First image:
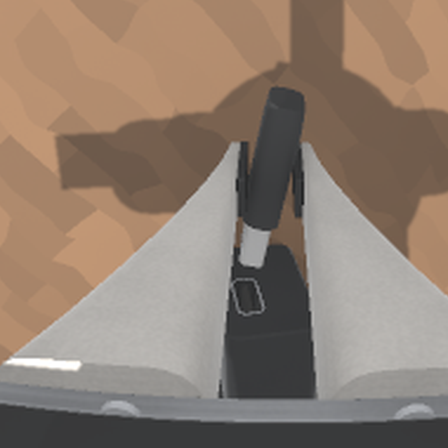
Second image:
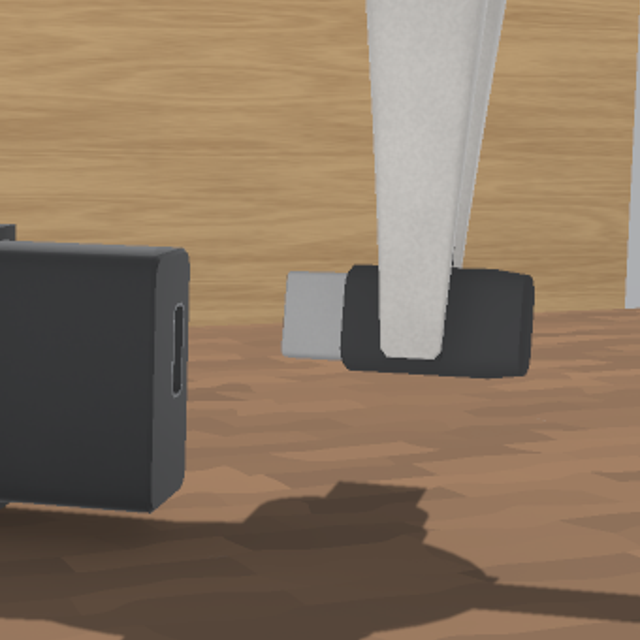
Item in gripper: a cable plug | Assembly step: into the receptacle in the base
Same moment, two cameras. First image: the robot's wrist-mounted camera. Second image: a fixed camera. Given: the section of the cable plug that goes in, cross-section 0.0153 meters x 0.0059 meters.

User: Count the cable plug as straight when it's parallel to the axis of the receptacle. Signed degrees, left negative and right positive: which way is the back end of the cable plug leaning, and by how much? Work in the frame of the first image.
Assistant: +12°
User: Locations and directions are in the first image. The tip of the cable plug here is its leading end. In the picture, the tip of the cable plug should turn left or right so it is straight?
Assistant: right
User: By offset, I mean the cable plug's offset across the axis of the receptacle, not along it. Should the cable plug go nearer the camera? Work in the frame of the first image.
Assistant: No
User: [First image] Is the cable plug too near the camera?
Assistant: Yes
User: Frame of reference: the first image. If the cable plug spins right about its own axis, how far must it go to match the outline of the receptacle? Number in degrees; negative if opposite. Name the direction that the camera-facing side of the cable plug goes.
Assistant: 12
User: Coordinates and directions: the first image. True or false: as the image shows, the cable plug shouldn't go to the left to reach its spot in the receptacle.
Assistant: False
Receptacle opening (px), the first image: (247, 295)
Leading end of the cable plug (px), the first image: (251, 250)
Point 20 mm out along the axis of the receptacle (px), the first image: (246, 237)
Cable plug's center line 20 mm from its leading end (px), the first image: (267, 183)
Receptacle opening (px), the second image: (177, 350)
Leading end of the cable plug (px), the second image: (289, 314)
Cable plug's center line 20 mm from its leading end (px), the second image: (397, 319)
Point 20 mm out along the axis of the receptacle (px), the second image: (286, 356)
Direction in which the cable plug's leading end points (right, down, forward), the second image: [-0.89, -0.04, 0.46]
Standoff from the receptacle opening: 20.4 mm
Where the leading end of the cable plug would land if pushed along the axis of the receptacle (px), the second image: (178, 308)
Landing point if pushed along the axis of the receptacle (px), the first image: (251, 311)
